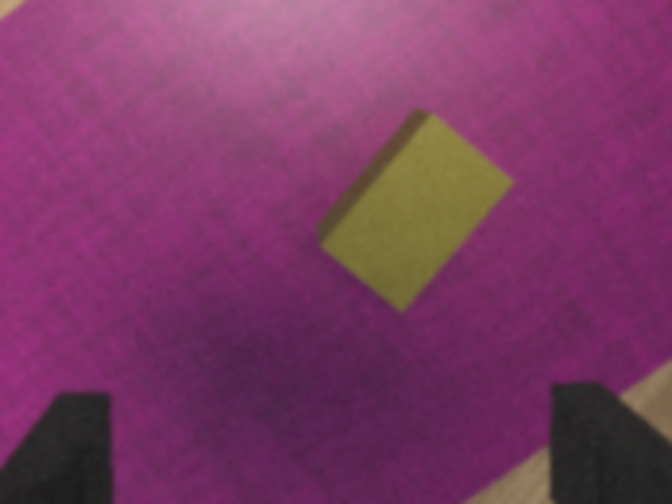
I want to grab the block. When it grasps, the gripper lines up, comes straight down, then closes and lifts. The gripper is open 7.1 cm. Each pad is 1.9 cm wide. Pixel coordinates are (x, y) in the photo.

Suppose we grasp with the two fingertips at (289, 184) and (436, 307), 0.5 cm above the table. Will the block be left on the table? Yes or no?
No
